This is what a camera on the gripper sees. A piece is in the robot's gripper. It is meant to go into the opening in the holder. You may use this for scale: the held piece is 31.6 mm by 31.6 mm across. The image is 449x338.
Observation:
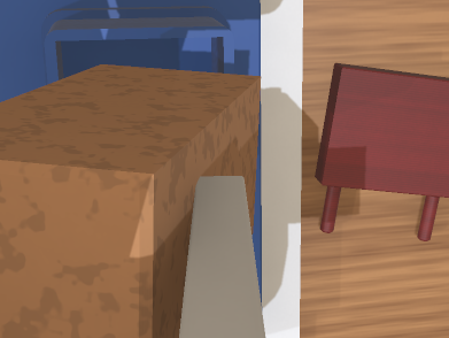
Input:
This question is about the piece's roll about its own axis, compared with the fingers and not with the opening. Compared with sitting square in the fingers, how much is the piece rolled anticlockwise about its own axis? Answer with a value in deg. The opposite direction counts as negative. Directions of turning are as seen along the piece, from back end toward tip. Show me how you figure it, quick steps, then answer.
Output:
Across its tip, its midline runs from [109, 142] to [251, 155]
Square in the fingers, that would run from [110, 147] to [252, 150]
So it's rolled about 4° clockwise
=> -4
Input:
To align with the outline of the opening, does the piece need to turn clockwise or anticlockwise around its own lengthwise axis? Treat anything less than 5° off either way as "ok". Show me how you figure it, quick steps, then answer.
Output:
Across its tip, its midline runs from [109, 142] to [251, 155]
Matched to the opening, that would run from [110, 146] to [252, 150]
So it's rolled about 3° clockwise
=> ok
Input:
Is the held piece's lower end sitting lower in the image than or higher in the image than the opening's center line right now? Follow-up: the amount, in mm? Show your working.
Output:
Tip at [180, 148], opening at [145, 121]
Gap along the axis ≈ 13.4 mm
Pushed straight in, it lands at [174, 134]
Its miss has a component of 14.0 px toward the bottom of the picture
Scale that way ≈ 4.6 px/mm
Offset = 14.0 / 4.6 = 3.0 mm
=> Lower, 3.0 mm
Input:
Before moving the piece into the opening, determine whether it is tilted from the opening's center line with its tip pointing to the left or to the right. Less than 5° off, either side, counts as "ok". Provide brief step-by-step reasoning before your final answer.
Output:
Tip at [180, 148]
50 mm back along its center line: [95, 225]
If it were straight, that would be at [211, 230]
The difference has a component of 114.8 px to the left
At about 6.99 px/mm, that's 114.8 / 6.99 = 16.4 mm
Its back end leans asin(16.4 / 50) = 19° that way, so its tip points to the right
=> Right
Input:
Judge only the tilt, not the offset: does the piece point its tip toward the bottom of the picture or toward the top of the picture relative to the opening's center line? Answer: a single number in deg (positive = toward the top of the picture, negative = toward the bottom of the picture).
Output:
-1
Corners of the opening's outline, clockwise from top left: [55, 41], [223, 36], [226, 193], [69, 203]
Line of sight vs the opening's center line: 12°
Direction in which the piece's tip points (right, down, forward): [0.15, -0.31, 0.94]
